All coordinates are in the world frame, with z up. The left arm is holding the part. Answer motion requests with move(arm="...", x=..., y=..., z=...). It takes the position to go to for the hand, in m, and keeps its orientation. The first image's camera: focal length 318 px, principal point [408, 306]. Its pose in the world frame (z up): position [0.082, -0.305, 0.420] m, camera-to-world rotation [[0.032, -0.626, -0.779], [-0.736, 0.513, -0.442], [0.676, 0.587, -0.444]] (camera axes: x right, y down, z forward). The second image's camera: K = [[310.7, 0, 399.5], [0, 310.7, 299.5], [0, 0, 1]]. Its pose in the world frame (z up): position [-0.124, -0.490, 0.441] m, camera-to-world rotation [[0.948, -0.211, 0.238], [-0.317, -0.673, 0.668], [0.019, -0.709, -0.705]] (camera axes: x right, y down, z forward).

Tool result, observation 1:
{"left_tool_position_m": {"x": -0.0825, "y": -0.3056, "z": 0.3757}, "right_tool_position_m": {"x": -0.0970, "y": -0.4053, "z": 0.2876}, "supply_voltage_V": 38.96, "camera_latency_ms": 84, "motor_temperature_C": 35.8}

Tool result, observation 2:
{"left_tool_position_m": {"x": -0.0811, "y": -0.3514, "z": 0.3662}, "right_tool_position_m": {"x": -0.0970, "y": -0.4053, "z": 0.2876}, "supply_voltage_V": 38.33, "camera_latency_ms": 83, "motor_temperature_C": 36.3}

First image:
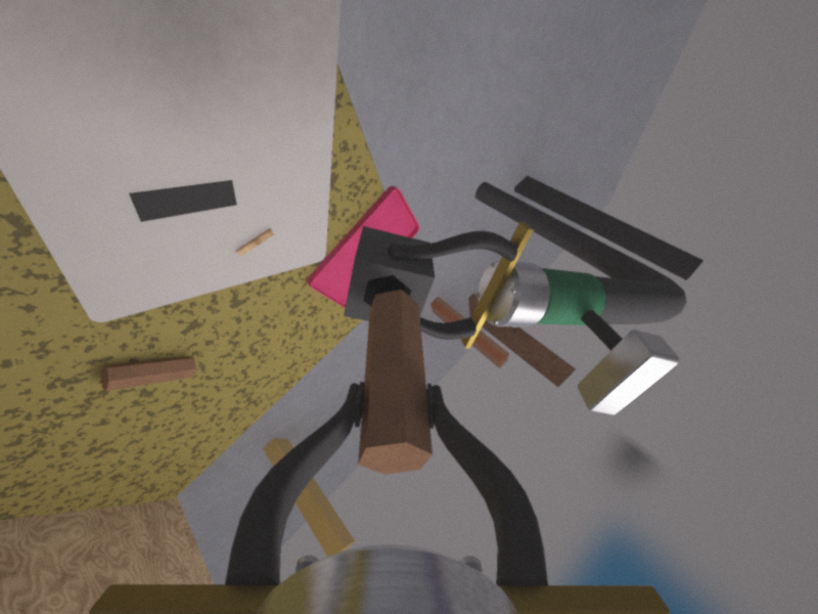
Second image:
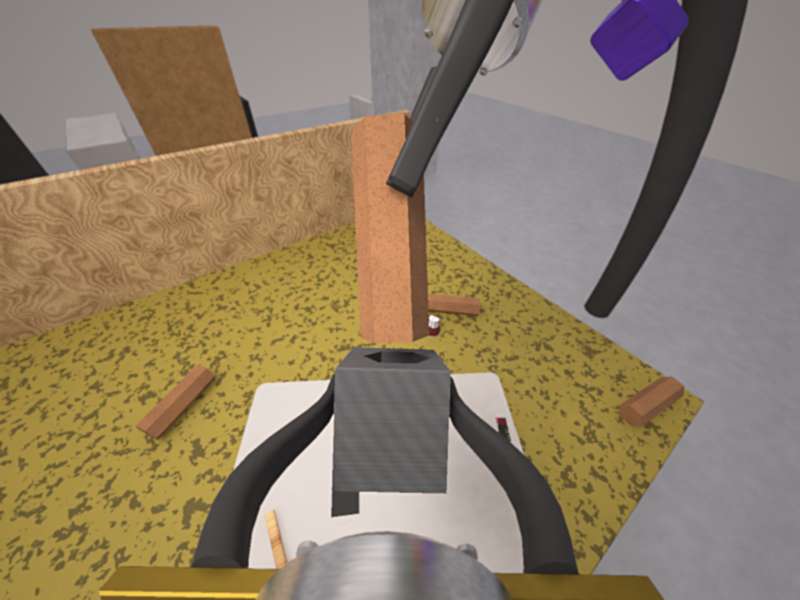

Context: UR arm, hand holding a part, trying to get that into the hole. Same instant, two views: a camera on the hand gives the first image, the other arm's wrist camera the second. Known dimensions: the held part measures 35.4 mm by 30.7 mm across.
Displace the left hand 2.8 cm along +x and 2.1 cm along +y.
move(arm="left", x=-0.0531, y=-0.3304, z=0.3662)
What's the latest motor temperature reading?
36.3 C
